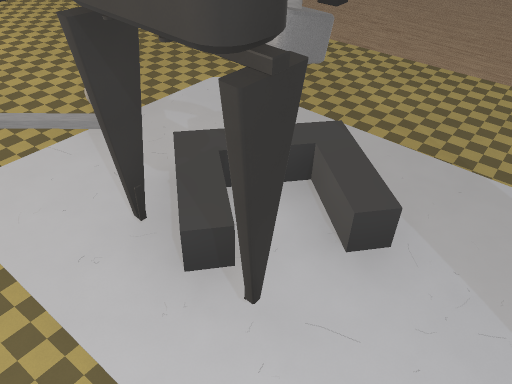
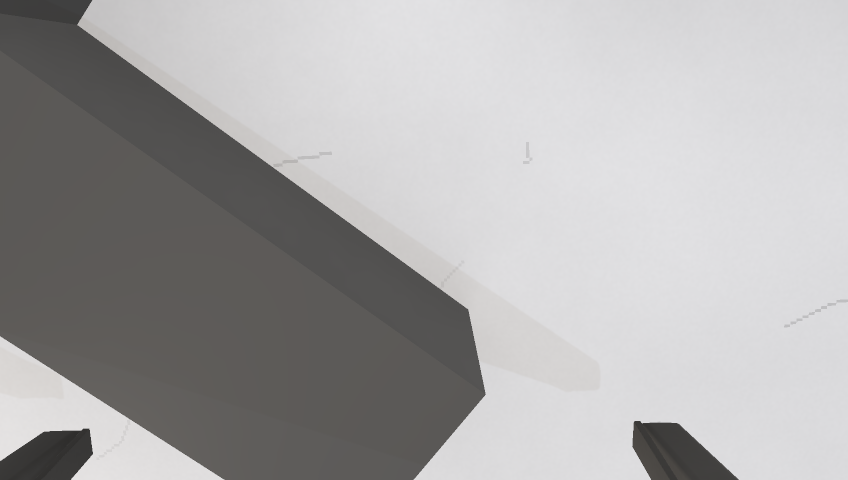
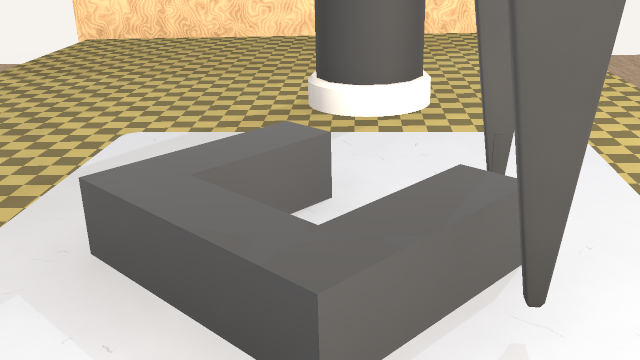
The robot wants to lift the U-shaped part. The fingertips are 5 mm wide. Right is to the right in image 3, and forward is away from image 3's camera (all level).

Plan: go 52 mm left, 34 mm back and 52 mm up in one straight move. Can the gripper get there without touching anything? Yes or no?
Yes
